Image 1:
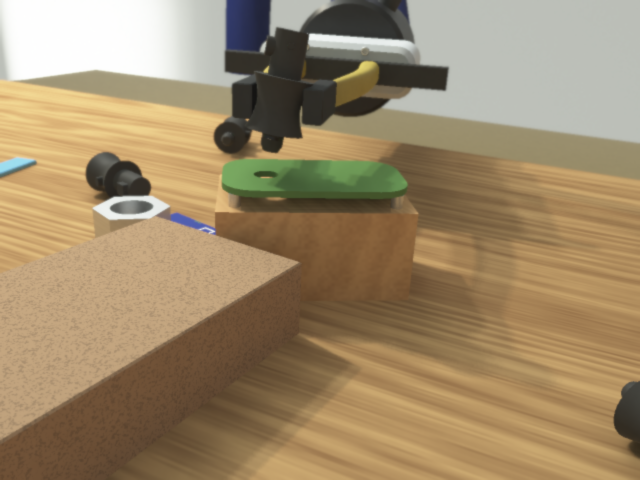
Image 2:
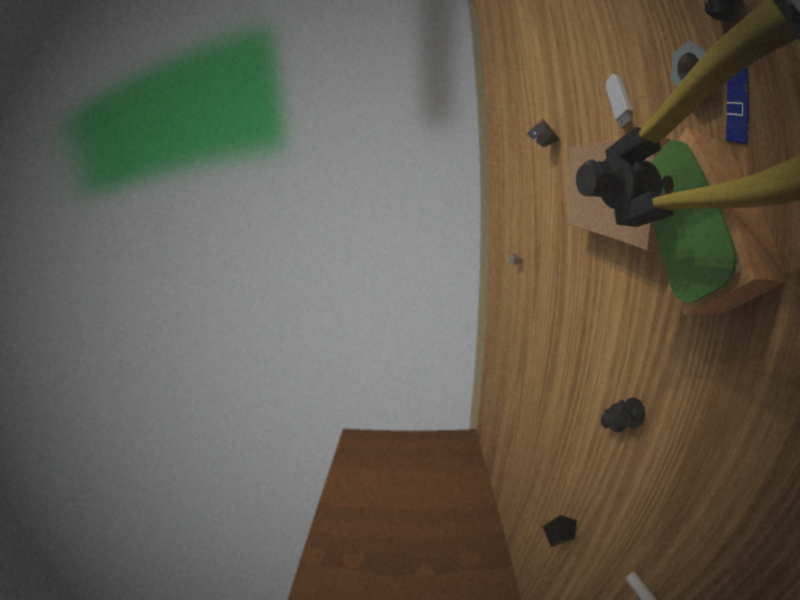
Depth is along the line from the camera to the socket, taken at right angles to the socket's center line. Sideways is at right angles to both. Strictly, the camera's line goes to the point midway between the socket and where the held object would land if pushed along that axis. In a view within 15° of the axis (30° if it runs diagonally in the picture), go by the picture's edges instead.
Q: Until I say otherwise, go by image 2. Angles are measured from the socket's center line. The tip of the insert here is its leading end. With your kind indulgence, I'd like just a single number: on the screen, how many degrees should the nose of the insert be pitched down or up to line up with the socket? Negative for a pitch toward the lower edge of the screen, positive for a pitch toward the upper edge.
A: -3.4°
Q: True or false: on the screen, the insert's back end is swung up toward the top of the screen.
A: False
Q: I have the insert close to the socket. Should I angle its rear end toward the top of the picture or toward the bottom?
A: Top
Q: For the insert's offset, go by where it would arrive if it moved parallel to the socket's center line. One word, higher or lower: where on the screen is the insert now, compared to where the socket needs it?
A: lower
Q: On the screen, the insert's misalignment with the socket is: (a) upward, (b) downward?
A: (b) downward
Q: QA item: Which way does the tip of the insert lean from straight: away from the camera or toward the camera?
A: The tip leans 10.6° away from the camera.
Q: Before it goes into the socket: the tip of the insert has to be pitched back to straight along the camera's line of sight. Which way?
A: Toward the lens
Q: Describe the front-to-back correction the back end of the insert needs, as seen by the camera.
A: Leaning away from the camera
